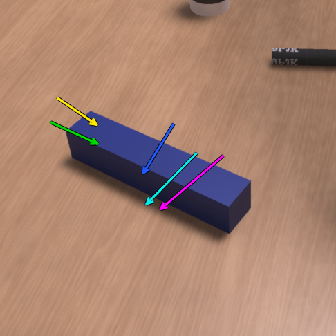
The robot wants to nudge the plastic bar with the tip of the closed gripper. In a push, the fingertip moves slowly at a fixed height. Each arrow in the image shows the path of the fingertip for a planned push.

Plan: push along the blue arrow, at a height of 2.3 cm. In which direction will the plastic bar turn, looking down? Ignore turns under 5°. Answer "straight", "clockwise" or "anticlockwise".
anticlockwise
